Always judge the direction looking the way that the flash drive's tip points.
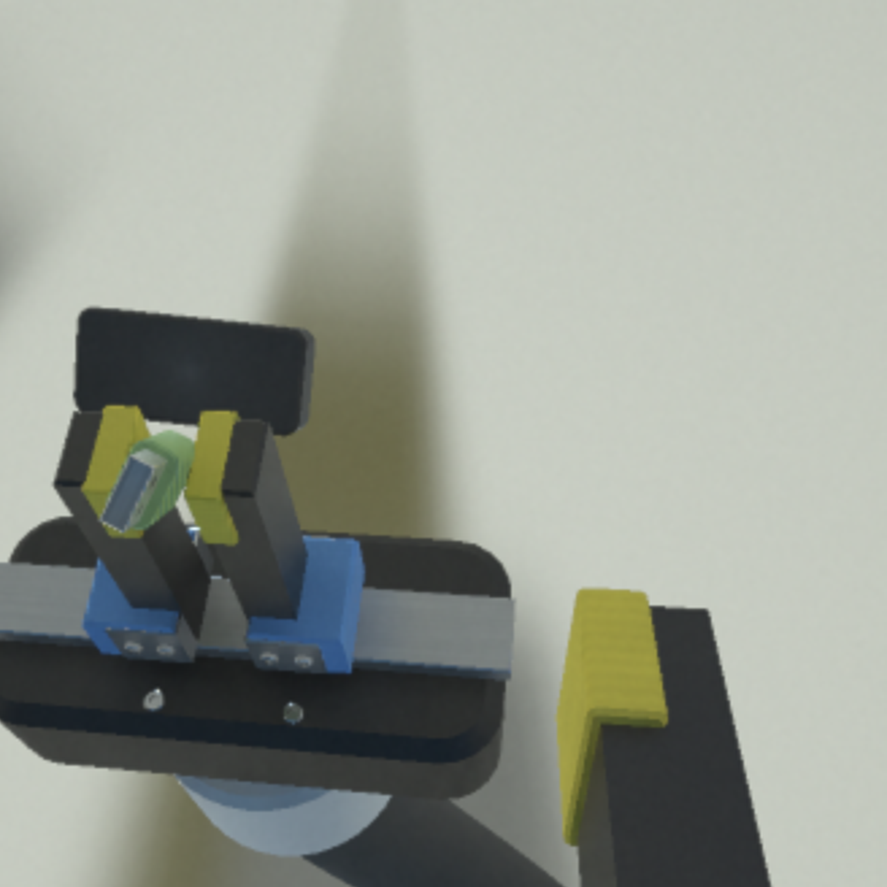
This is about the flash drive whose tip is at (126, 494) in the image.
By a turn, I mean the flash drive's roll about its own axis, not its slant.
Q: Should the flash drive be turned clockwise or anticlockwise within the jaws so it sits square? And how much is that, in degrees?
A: clockwise, 25°
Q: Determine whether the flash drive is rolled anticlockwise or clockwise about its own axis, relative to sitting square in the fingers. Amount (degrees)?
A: anticlockwise, 25°
